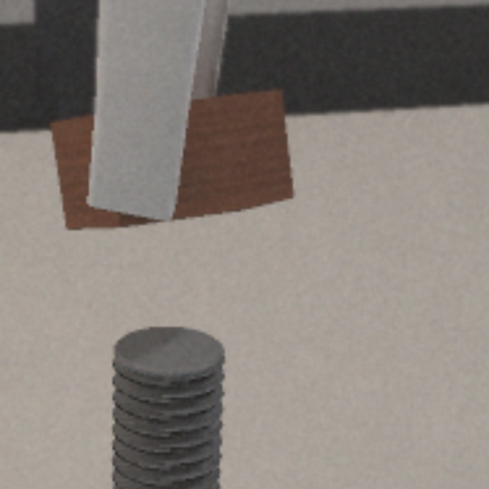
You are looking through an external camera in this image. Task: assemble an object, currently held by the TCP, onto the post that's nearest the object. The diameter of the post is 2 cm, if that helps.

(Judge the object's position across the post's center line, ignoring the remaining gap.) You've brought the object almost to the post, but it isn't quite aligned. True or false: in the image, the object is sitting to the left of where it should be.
False

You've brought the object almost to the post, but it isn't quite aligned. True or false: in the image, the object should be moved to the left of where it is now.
True

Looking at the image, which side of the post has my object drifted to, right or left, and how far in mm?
Right, 1 mm

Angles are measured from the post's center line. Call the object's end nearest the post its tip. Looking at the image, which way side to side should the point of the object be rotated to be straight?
Left

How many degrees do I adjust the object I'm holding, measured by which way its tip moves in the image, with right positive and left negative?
-9°

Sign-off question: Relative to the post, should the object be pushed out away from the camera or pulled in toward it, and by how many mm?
Out away from the camera, 6 mm

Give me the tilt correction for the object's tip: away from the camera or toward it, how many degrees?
Away from the camera, 16°

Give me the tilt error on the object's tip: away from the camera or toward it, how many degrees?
Toward the camera, 16°

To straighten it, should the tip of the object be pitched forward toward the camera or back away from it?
The tip should be pitched back away from the camera.
